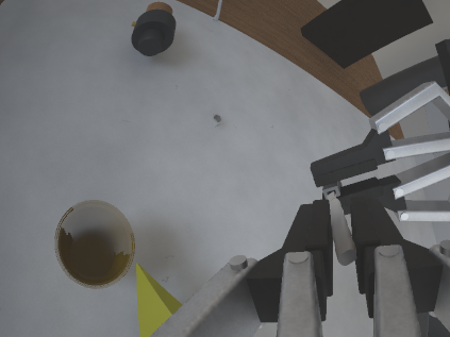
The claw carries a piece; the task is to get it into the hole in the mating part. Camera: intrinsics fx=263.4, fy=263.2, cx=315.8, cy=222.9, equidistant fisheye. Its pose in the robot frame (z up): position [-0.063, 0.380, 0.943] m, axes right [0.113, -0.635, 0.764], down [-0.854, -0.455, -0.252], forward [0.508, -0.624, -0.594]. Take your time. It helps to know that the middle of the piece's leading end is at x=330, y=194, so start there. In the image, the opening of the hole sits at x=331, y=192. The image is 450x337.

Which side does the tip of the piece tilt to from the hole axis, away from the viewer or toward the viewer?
Away
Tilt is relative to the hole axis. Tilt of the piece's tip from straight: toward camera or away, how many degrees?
Away, 2°
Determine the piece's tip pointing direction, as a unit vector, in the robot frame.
[0.80, -0.37, -0.47]
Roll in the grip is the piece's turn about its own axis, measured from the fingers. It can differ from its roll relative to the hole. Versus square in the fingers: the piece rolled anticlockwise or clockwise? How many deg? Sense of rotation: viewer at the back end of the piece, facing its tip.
Unclear from this view: somewhere between 18° anticlockwise and 52° anticlockwise. I'd look again from closer, or from another side.
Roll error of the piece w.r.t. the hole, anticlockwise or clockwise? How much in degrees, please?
Hard to tell from this view: somewhere between 1° clockwise and 33° anticlockwise. I'd look again from closer, or from another side.
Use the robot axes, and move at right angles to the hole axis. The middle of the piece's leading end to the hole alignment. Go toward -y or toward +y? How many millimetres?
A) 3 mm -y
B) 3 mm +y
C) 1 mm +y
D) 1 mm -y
D
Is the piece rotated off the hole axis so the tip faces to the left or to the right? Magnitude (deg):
5° left
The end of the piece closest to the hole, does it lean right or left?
It leans left.
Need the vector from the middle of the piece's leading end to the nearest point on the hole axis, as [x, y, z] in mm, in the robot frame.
[-0.6, -1.0, -0.3]
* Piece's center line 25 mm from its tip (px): x=335, y=212
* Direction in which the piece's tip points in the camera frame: [-0.03, -0.40, 0.92]
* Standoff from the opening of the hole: 7 mm
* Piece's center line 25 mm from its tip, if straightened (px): x=330, y=214
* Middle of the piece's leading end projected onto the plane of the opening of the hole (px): x=330, y=190
